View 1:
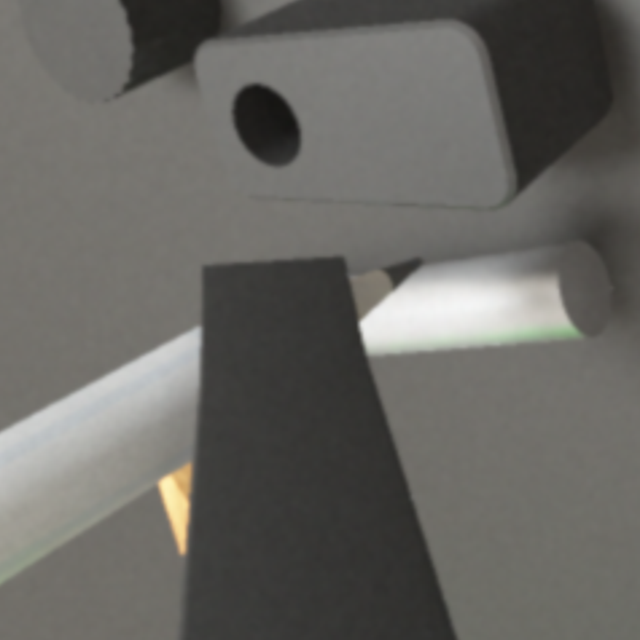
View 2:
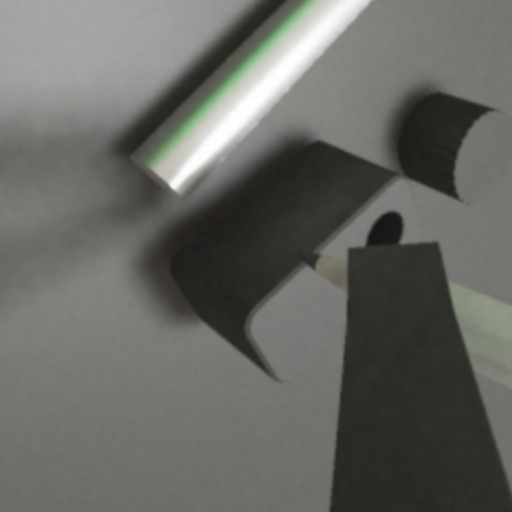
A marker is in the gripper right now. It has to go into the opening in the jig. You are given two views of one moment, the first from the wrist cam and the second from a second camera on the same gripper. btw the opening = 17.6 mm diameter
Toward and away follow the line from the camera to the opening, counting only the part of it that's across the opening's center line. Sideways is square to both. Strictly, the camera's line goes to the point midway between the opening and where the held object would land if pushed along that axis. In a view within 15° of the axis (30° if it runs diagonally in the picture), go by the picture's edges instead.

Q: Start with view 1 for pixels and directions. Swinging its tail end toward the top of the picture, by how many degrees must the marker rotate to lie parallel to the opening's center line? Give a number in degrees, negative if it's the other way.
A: -7.5
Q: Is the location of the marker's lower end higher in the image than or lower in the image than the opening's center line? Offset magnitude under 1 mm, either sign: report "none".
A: lower
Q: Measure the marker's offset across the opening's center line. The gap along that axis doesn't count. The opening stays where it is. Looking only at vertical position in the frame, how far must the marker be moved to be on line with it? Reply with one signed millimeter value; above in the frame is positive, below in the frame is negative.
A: +36.9 mm
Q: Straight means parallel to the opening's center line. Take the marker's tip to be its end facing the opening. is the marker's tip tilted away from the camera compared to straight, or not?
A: no
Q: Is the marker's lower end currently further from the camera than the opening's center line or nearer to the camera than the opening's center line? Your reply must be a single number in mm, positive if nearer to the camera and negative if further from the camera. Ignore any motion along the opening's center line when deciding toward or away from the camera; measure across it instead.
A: 15.4
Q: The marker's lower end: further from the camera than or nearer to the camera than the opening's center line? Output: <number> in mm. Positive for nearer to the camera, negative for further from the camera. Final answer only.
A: 15.4
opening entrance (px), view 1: (266, 125)
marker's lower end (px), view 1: (420, 261)
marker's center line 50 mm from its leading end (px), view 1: (195, 392)
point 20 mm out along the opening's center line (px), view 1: (194, 167)
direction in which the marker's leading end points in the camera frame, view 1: [0.72, -0.27, 0.64]
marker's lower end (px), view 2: (293, 252)
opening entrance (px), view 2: (385, 236)
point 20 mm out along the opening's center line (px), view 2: (432, 260)
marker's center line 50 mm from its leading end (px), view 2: (452, 320)
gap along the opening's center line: 2.6 mm
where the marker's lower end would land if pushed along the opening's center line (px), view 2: (288, 248)
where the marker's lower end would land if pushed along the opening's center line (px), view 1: (427, 254)
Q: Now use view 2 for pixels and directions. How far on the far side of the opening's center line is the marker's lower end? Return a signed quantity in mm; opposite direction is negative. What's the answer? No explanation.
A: -36.3
